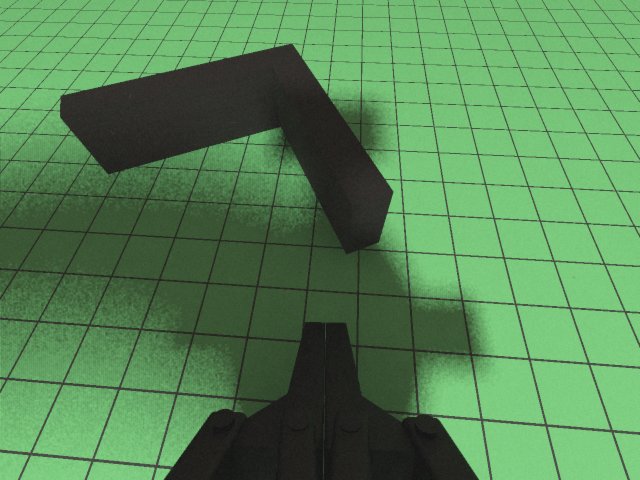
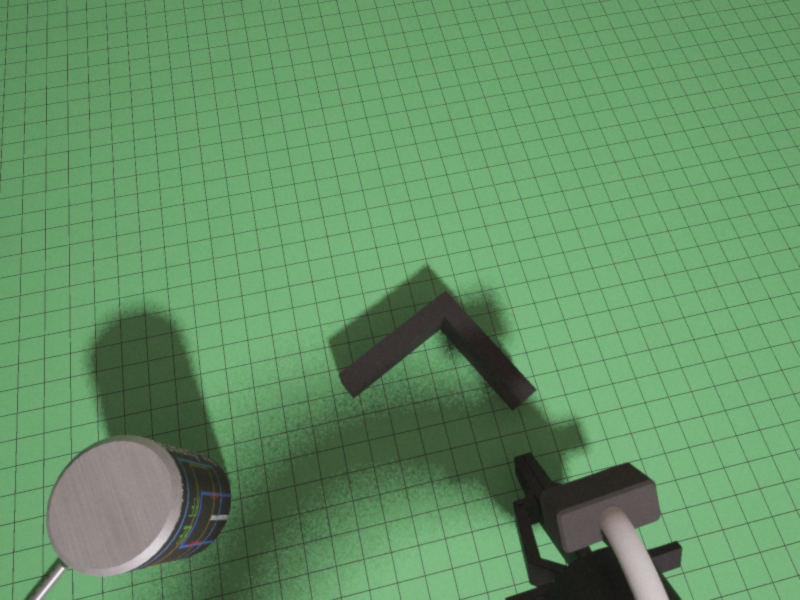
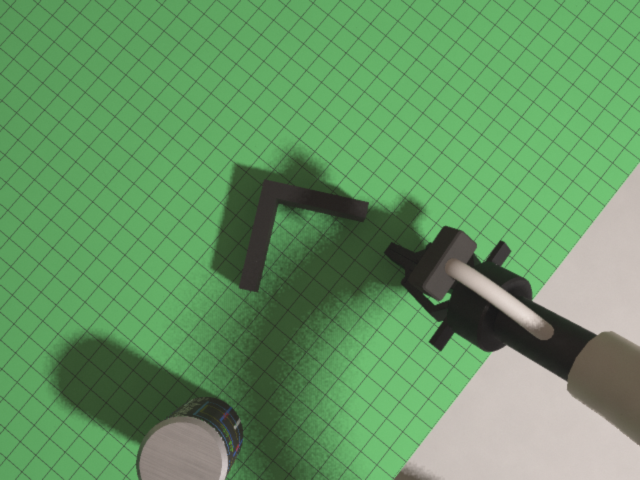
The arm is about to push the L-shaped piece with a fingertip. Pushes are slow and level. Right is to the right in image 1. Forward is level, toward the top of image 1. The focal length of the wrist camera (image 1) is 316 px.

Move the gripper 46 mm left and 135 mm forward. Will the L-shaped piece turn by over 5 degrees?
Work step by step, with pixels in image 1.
The push goes from [325, 347] to [241, 98].
In image 1, it goes mostly up.
The center of mass is at [252, 127]. Projected to the push's height, it's at [255, 141].
The push's line passes through the center of mass.
Pushing up, through the center of mass, slides it with almost no turn.
Answer: No

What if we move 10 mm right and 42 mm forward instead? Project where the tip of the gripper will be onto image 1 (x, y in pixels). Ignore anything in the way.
[350, 239]

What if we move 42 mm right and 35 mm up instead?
[502, 313]

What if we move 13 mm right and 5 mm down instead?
[362, 350]
